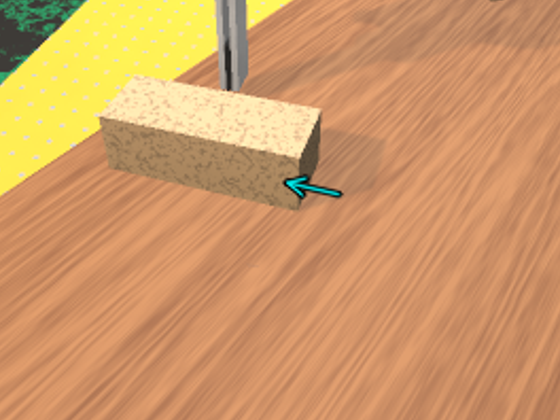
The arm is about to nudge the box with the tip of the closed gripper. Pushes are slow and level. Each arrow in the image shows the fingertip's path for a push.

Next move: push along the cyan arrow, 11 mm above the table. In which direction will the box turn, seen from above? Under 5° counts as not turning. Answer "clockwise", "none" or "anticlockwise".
none
